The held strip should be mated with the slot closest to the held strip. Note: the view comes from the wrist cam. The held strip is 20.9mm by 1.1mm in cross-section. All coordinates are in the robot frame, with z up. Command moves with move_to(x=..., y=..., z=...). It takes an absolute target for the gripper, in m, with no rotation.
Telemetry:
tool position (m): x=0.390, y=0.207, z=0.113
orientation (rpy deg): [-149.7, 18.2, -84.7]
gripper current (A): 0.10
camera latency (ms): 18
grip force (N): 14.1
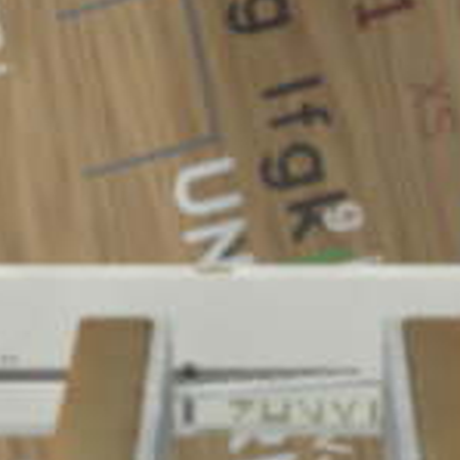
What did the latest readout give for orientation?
[-149.7, 18.2, -84.7]
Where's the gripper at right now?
x=0.390, y=0.207, z=0.113
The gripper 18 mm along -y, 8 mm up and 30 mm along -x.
move_to(x=0.360, y=0.189, z=0.121)
